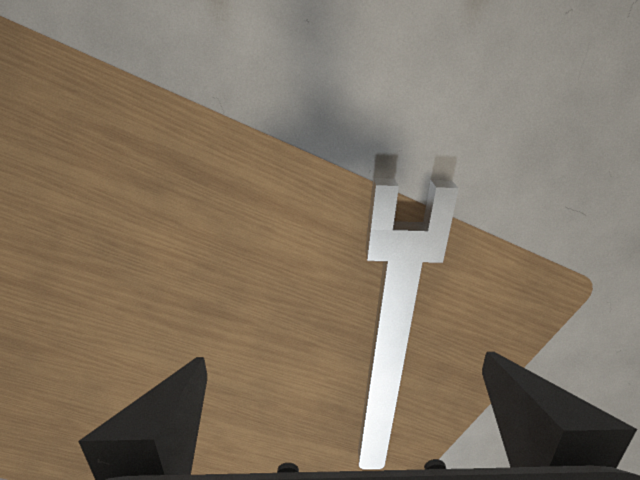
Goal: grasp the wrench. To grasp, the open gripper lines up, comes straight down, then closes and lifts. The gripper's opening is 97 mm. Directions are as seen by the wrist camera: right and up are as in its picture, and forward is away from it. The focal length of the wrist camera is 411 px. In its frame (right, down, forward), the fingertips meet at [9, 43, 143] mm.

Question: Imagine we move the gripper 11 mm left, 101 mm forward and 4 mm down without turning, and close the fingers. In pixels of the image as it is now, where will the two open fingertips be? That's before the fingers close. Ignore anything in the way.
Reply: [234, 320] and [397, 317]

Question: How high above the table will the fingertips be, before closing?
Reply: 6 mm

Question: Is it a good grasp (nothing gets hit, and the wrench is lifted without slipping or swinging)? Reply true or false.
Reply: false
